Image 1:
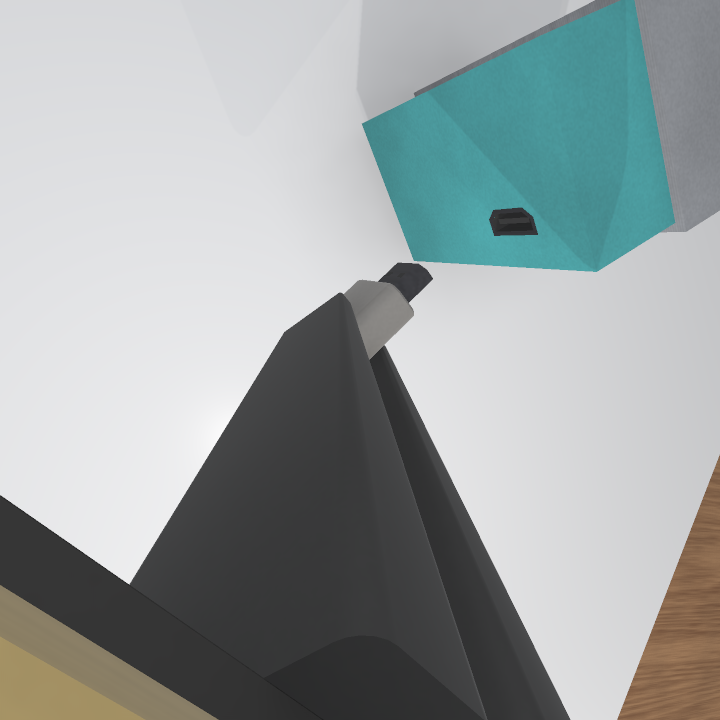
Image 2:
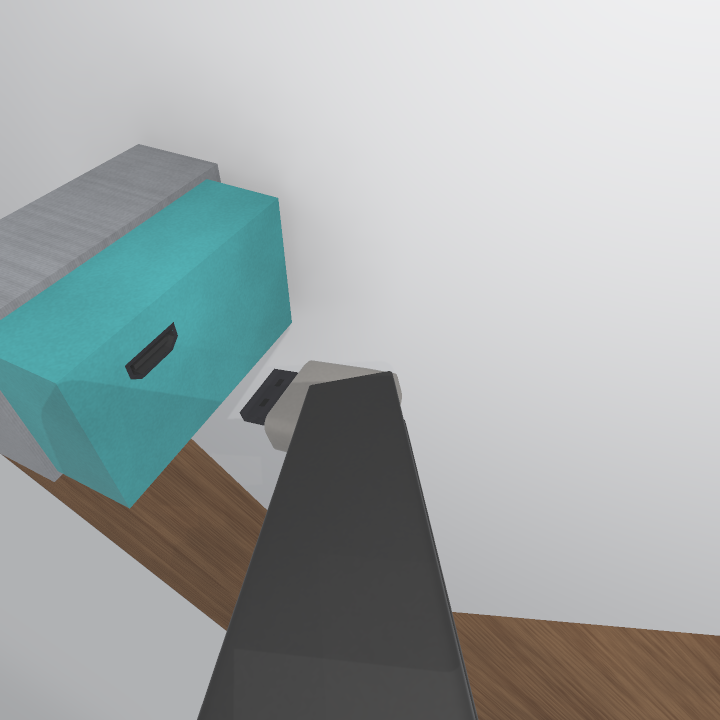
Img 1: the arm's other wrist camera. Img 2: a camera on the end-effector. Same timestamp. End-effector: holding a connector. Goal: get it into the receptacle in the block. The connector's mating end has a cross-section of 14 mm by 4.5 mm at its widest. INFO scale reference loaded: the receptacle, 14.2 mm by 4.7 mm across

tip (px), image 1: (413, 269)
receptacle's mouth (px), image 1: (511, 222)
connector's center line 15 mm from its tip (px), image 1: (367, 313)
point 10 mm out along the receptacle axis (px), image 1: (479, 239)
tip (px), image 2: (260, 396)
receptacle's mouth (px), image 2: (154, 353)
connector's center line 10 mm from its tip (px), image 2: (296, 403)
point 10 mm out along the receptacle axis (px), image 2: (188, 367)
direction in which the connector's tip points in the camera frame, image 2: [-0.87, -0.12, 0.47]
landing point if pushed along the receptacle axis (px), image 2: (157, 355)
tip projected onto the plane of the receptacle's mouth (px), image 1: (507, 217)
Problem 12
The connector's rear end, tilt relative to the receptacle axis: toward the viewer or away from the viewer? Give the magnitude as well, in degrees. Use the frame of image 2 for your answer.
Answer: toward, 12 deg
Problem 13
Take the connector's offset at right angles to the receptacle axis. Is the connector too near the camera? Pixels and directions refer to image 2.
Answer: No
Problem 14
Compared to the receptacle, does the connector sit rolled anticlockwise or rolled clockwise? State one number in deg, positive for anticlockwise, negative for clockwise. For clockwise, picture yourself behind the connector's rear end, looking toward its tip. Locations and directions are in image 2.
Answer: +1
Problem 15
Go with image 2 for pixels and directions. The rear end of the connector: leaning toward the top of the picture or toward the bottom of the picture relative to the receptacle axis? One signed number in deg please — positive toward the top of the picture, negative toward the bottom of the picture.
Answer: +9
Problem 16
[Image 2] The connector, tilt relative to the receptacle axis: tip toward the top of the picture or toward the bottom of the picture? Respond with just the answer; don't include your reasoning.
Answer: down
